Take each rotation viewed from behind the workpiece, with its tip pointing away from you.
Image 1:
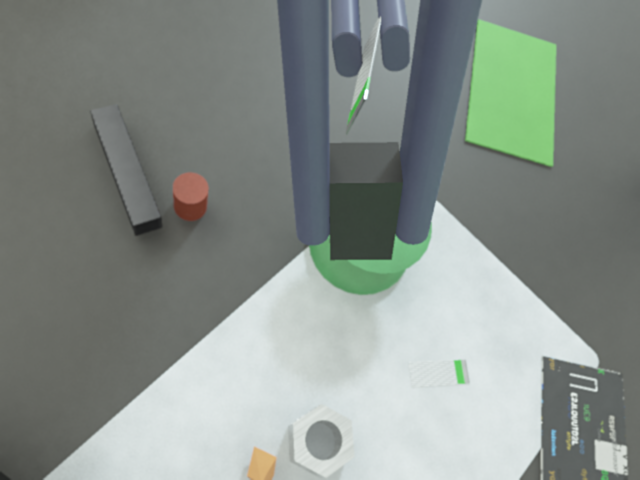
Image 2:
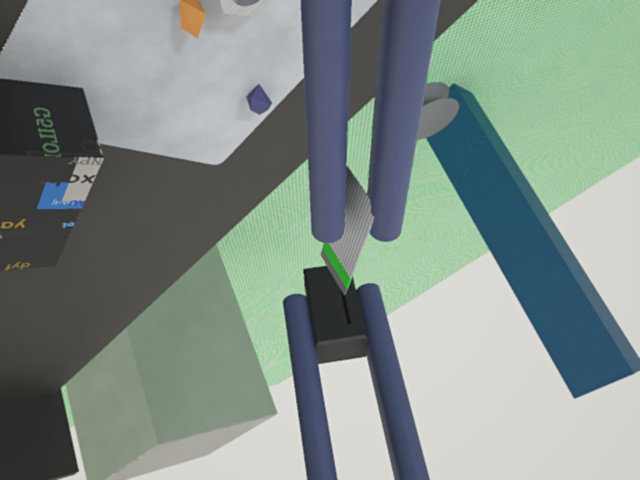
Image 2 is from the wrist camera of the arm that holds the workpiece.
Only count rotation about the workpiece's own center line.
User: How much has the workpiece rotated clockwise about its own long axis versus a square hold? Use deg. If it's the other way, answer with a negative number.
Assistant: -27
